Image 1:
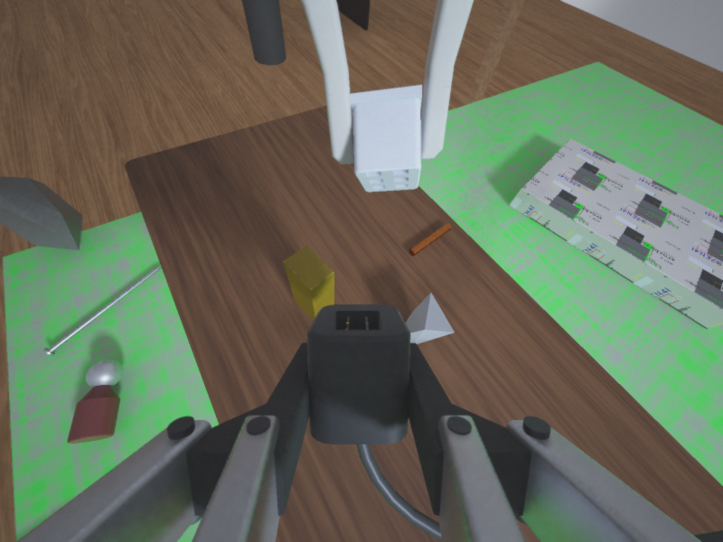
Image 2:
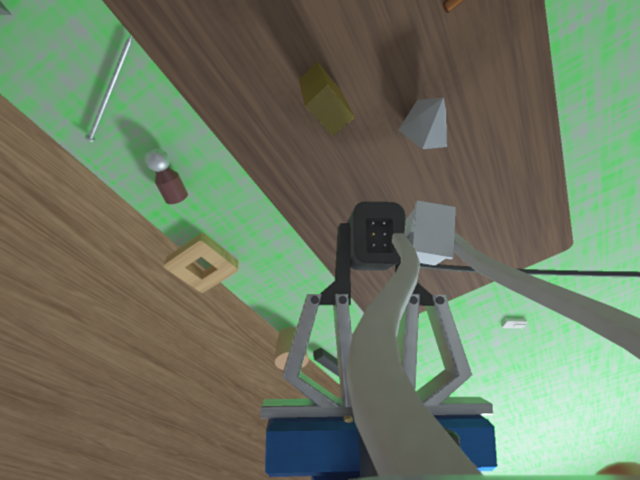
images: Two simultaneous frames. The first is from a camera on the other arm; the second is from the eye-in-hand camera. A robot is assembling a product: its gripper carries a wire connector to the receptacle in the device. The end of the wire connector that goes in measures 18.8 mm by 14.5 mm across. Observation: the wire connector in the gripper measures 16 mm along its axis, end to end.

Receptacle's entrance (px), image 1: x=357, y=319
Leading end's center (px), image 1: x=389, y=181
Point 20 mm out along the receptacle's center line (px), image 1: x=357, y=254
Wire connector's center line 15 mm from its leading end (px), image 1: x=388, y=119
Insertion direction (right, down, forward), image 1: [0.00, 0.99, 0.14]
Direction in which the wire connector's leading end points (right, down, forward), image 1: [0.02, 1.00, 0.06]
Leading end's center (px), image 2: x=421, y=241
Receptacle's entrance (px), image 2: x=379, y=235
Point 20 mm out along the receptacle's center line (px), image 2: x=389, y=226
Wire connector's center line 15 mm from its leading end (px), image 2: x=433, y=229
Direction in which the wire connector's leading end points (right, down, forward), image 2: [-0.04, 0.31, 0.95]
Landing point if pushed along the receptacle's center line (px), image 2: x=395, y=256
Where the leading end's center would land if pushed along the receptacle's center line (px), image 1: x=386, y=332

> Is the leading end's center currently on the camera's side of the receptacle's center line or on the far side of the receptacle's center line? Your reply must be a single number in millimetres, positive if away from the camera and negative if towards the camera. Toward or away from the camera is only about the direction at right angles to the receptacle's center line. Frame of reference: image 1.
-10.8

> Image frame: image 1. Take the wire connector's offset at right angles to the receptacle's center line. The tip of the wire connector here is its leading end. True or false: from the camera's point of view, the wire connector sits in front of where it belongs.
True

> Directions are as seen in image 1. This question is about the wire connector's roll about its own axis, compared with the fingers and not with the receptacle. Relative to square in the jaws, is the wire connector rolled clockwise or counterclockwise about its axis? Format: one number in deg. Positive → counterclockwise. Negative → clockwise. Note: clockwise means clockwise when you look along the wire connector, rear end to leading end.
-9

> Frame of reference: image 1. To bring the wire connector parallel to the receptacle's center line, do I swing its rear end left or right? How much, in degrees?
Right, 2°

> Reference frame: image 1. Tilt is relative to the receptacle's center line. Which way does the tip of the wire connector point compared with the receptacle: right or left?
Right

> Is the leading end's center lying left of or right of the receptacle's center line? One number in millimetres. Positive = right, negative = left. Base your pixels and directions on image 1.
8.5

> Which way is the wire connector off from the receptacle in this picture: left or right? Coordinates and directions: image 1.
right

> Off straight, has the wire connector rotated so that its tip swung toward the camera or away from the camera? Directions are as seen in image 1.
Toward the camera

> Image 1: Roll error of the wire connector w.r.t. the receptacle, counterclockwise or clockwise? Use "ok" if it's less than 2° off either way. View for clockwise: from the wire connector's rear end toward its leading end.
Clockwise

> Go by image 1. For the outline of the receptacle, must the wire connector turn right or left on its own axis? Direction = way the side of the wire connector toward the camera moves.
Right

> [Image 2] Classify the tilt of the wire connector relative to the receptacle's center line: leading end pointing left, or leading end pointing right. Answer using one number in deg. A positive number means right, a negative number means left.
1
